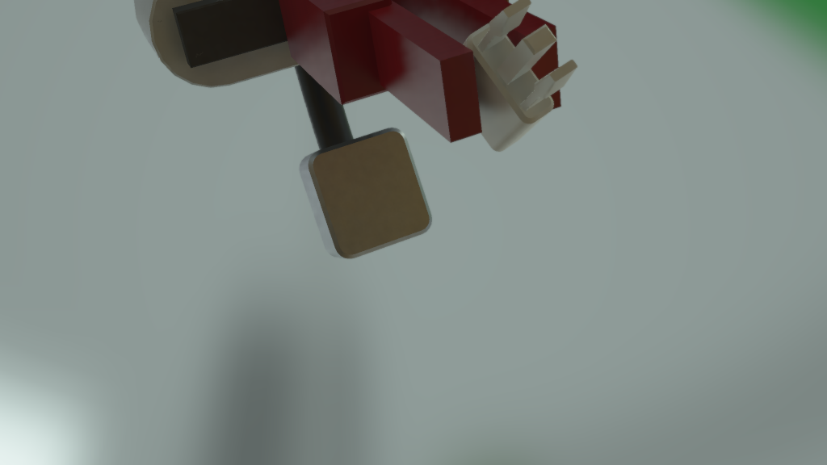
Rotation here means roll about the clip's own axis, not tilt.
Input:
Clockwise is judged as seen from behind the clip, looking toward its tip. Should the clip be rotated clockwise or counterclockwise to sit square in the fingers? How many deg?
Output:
Counterclockwise, 15°
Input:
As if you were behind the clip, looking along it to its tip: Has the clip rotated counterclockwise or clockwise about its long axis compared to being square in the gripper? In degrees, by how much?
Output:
Clockwise, 15°
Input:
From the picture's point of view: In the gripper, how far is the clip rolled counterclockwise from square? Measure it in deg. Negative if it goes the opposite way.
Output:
15
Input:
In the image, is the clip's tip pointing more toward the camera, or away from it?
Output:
Toward
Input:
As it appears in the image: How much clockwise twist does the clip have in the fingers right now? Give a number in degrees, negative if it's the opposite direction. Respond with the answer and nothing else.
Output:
-15
